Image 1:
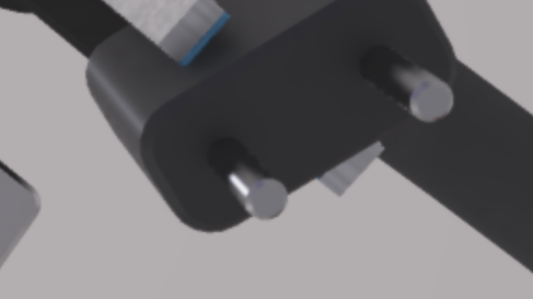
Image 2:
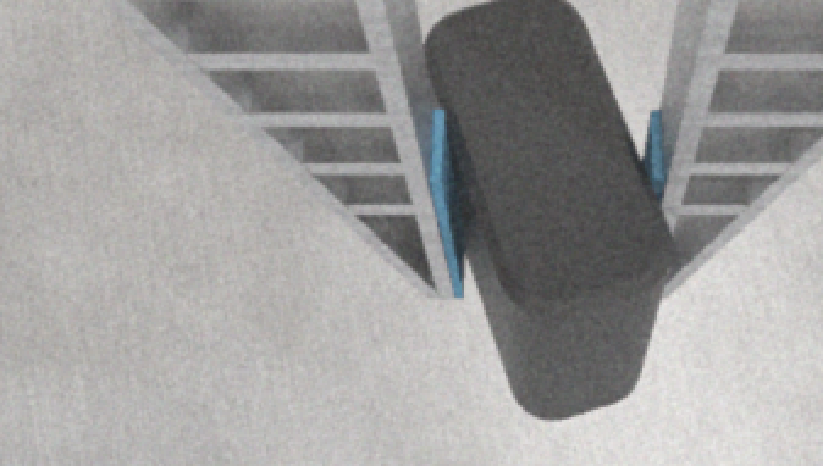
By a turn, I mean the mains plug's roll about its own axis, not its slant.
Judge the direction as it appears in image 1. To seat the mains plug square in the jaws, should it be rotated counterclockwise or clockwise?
Counterclockwise
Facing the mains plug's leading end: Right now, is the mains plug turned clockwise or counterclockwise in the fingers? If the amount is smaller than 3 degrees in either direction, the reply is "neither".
Clockwise
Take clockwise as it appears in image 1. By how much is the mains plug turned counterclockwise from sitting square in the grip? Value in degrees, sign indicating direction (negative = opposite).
-18
